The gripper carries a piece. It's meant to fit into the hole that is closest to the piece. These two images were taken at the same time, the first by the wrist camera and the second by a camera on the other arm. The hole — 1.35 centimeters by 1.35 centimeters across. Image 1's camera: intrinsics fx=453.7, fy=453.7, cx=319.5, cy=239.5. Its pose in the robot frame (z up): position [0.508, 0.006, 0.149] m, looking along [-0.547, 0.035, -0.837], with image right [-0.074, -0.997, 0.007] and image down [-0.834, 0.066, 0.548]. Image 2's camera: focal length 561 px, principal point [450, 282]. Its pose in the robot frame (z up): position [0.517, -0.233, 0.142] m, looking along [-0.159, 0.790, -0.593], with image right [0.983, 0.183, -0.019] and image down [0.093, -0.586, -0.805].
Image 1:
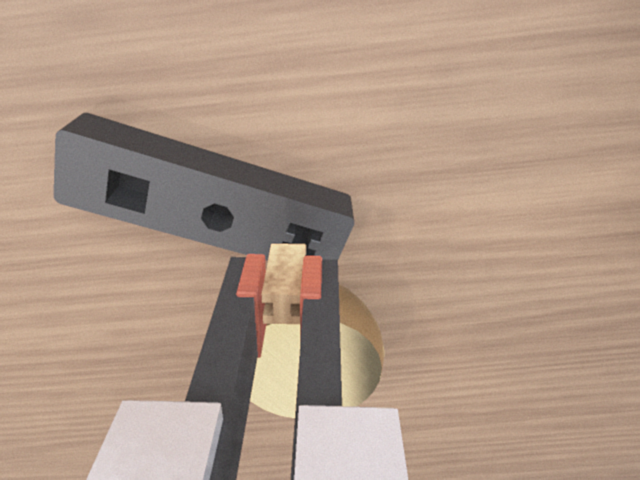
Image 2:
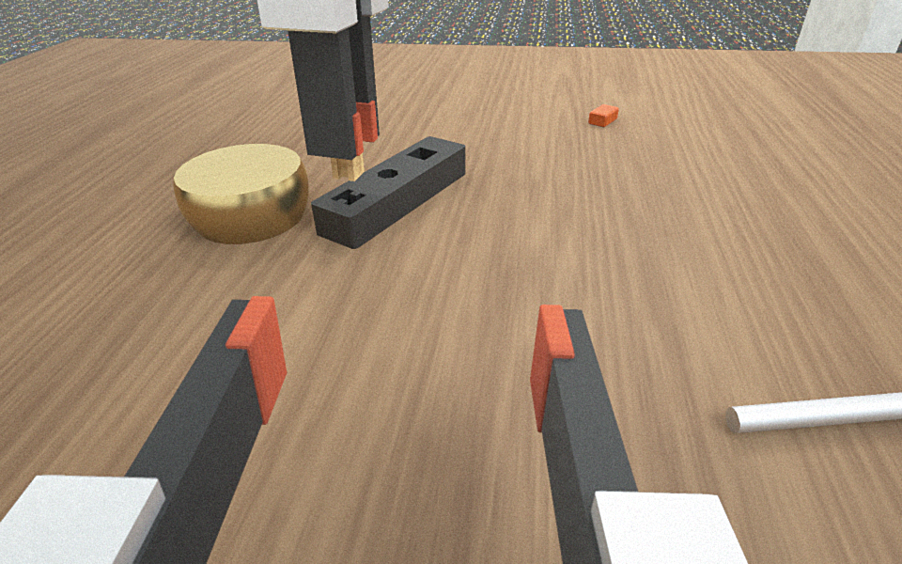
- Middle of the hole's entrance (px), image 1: [301, 241]
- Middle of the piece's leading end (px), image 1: [288, 258]
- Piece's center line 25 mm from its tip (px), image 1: [282, 302]
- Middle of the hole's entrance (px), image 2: [348, 196]
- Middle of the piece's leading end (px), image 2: [348, 175]
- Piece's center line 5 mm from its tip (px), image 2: [347, 166]
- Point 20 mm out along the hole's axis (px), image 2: [343, 161]
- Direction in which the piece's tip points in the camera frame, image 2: [0.00, 0.82, 0.58]
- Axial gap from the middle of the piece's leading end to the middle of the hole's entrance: 10.5 mm
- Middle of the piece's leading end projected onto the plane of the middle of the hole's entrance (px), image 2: [351, 192]
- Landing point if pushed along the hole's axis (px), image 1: [290, 242]
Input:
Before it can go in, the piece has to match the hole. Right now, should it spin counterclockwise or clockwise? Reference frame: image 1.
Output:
clockwise
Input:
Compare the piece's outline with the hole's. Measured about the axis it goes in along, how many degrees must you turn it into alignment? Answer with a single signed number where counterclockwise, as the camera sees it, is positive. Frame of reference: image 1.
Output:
-18 degrees
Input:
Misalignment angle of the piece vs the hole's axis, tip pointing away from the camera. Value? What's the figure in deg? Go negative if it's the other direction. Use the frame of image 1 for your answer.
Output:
0
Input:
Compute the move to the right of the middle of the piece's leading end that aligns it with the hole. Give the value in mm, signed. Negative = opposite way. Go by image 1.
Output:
4.4
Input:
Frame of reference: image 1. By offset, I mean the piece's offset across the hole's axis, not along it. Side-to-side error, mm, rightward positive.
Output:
-4.4 mm
